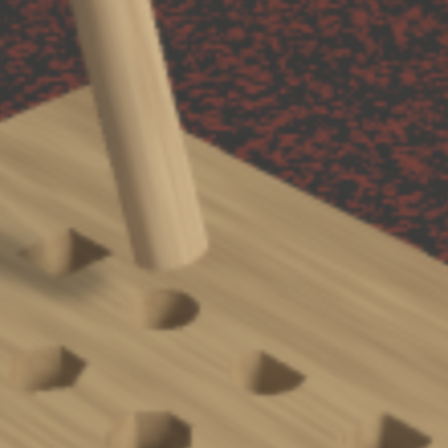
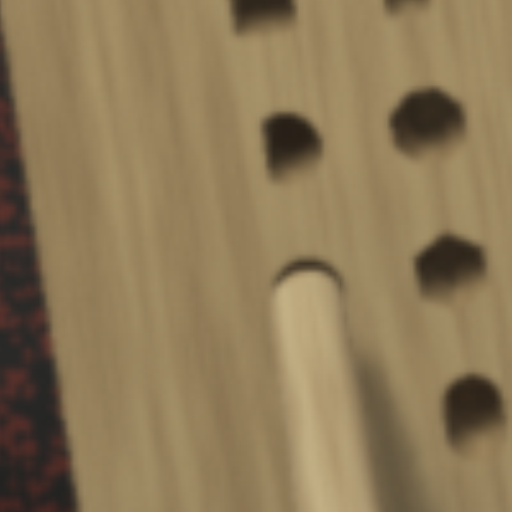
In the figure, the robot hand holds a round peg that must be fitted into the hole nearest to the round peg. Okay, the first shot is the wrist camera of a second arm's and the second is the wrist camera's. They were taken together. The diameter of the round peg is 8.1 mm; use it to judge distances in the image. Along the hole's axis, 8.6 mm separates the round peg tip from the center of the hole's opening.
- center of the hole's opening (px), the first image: [161, 309]
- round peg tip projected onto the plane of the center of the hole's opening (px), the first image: [173, 320]
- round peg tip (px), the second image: [307, 305]
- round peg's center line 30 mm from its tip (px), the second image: [337, 490]
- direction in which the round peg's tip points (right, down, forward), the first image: [0.22, 0.93, 0.28]
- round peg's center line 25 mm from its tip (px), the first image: [119, 42]
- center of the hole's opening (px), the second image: [308, 294]
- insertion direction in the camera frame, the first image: [0.04, 0.94, 0.35]
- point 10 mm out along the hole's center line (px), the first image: [158, 230]

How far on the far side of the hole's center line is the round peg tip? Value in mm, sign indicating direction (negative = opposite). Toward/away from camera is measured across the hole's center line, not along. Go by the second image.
-2.6

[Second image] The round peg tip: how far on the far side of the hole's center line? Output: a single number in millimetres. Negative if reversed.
-2.6
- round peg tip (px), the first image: [171, 251]

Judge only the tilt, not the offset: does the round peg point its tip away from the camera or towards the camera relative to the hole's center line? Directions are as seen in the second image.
towards
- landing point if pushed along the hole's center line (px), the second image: [309, 272]
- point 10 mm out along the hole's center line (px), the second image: [306, 334]

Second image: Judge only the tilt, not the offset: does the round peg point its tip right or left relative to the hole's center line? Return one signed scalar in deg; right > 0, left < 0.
-8
